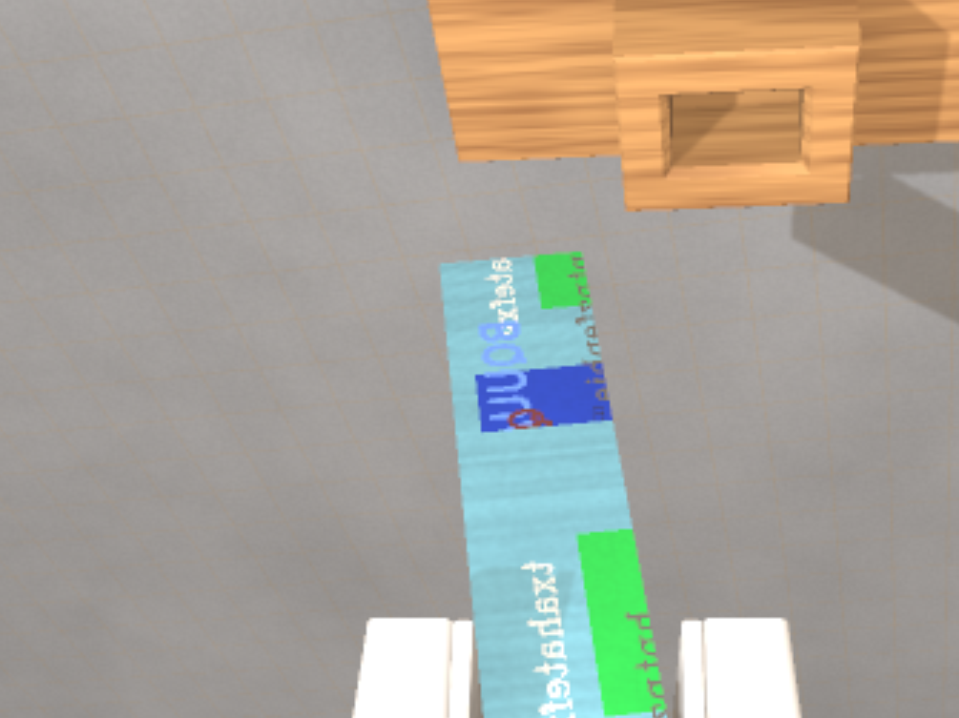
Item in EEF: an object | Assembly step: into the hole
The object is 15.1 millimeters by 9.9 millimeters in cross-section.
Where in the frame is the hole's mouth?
(736, 135)
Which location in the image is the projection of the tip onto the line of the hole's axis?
(740, 310)
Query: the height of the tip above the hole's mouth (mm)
28.4
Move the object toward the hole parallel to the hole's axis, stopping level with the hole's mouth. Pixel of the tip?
(527, 119)
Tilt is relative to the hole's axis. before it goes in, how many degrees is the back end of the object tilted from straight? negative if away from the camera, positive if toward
+5.1°
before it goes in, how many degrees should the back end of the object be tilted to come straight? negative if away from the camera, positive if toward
-5.1°
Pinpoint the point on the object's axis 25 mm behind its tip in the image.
(536, 459)
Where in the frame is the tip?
(513, 293)
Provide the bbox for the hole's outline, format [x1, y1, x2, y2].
[668, 95, 804, 173]
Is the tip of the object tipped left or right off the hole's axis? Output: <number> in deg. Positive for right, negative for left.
-8.9
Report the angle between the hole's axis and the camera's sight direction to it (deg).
39.6
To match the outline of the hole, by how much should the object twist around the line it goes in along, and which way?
Anticlockwise, 4.3°.
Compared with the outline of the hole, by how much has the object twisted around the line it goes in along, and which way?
Clockwise, 4.3°.
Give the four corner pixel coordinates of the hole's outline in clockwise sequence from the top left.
(668, 101), (804, 95), (801, 168), (671, 173)
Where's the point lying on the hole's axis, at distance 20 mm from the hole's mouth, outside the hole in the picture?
(739, 255)
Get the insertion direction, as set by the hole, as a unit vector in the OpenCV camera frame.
[0.03, -0.85, 0.53]
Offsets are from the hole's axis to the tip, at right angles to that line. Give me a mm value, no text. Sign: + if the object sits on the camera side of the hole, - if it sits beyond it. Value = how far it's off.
1.6
